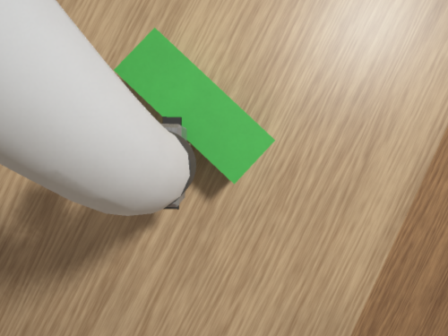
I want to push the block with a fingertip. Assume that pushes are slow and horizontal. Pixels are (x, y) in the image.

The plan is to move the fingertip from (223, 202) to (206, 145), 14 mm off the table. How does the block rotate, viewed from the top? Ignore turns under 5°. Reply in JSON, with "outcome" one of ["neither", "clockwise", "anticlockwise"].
{"outcome": "anticlockwise"}
